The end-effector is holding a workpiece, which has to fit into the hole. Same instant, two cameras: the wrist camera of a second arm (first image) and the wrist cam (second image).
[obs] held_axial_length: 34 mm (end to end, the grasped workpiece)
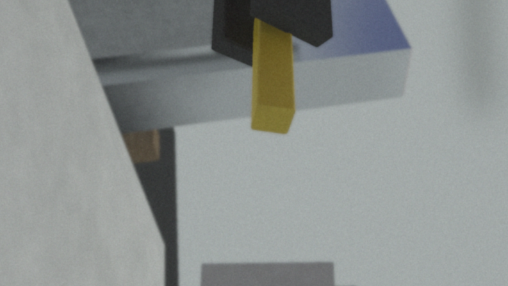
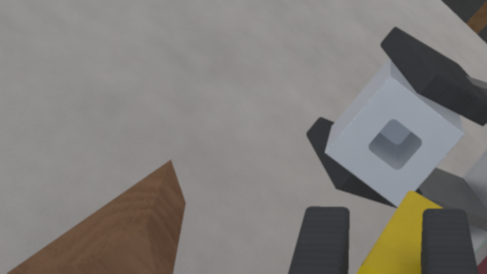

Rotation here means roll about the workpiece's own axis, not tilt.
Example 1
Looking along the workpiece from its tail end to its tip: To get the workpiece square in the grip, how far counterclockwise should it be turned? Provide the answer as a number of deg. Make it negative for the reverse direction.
26
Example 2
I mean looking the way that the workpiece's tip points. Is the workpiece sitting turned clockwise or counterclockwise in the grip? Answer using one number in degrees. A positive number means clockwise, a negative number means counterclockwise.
26
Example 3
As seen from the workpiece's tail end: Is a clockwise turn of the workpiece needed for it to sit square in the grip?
no
